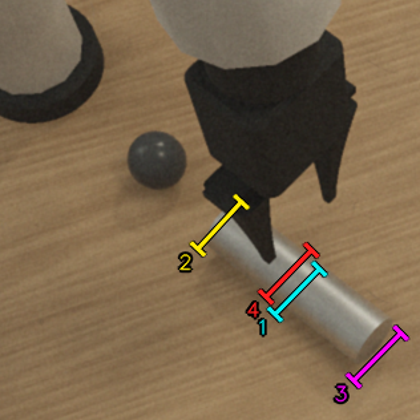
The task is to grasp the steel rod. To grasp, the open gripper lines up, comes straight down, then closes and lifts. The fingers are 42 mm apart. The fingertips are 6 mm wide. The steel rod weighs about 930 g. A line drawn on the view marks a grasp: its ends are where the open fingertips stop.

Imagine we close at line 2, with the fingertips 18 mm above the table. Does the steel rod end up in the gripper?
No.
